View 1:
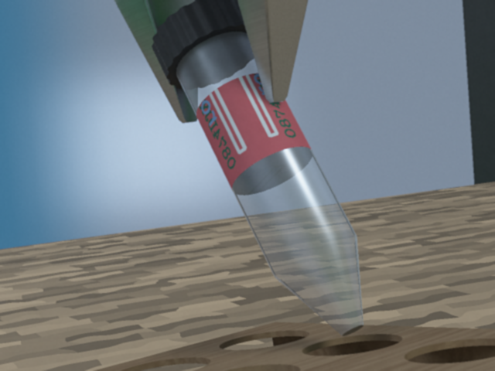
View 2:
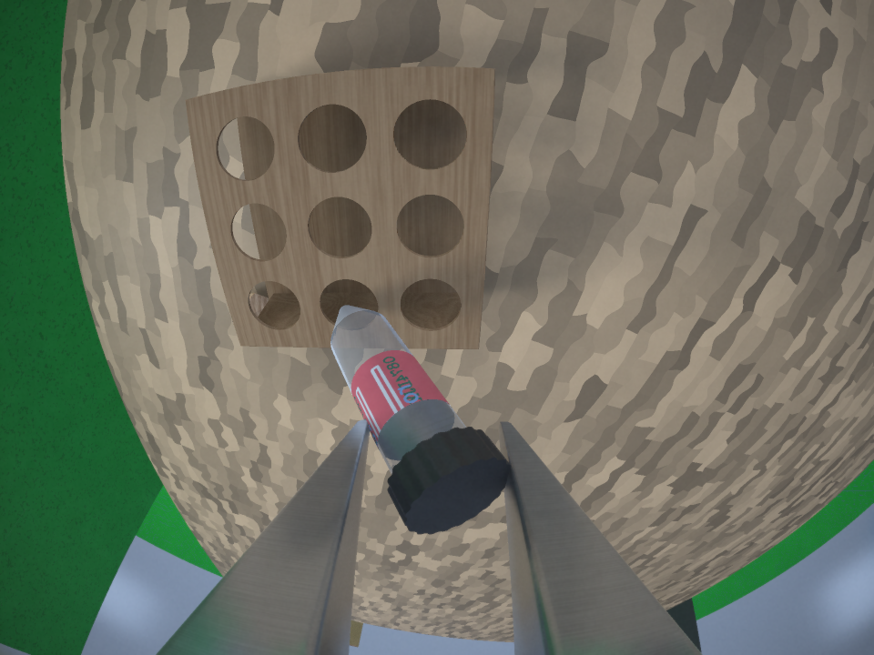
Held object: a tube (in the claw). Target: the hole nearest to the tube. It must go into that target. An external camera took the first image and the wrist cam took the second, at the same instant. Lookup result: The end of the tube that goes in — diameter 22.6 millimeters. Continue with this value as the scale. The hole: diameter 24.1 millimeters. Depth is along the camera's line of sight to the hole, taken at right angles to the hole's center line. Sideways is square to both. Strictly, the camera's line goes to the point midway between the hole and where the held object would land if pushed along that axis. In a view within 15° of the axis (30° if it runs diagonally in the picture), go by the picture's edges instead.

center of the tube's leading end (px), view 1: [352, 330]
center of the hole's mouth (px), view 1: [352, 344]
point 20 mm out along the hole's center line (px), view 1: [340, 261]
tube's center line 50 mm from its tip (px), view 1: [264, 155]
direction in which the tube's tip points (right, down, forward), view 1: [0.41, 0.84, -0.34]
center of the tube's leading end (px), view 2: [346, 311]
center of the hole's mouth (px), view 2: [348, 305]
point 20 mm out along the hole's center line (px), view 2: [338, 334]
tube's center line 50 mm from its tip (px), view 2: [392, 390]
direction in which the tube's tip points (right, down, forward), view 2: [-0.45, -0.51, 0.74]
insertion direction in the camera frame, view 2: [0.01, -0.57, 0.82]
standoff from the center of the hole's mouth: 3.3 mm
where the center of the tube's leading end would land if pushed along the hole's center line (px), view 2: [347, 306]
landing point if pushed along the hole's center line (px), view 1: [354, 344]
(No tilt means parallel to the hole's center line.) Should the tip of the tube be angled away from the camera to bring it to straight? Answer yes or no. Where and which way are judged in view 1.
yes
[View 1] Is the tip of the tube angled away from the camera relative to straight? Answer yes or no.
no
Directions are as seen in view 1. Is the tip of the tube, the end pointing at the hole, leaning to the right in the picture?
Yes
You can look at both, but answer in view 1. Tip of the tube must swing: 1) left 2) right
1
